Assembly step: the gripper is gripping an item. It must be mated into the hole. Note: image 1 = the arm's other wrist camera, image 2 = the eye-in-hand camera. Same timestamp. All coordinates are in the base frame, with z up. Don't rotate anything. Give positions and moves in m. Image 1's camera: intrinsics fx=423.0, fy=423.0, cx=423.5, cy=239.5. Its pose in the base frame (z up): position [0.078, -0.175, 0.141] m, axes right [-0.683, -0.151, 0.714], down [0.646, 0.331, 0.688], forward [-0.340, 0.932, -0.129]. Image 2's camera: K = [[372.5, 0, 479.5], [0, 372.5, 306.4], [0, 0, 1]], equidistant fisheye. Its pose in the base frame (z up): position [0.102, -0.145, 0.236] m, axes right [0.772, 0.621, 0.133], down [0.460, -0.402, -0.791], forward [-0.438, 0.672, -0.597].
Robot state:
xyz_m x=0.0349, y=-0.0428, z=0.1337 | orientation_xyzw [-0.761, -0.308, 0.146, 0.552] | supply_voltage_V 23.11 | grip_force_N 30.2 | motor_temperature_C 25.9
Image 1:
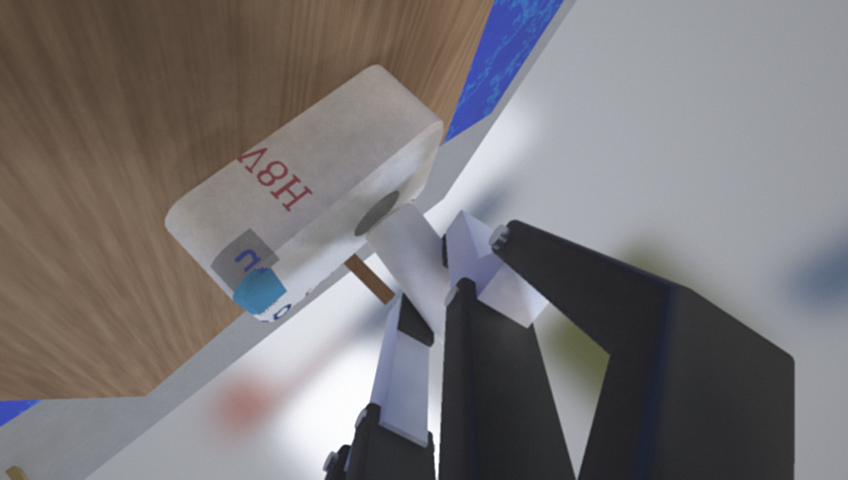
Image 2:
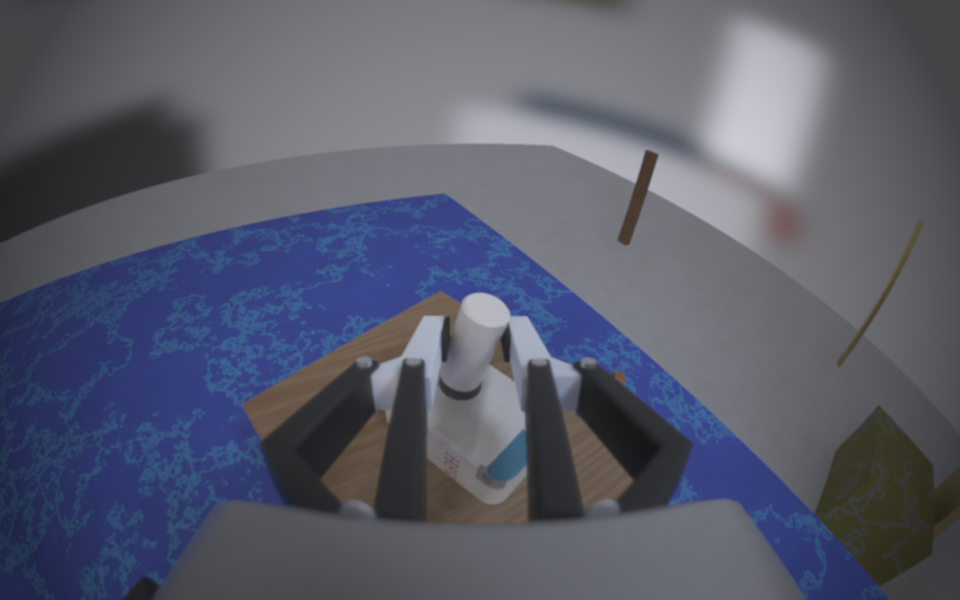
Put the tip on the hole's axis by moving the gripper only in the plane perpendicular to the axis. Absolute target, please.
x=0.0364, y=-0.0437, z=0.1337
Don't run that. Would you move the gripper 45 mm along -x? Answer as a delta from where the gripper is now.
x=-0.0450, y=0.0000, z=0.0000
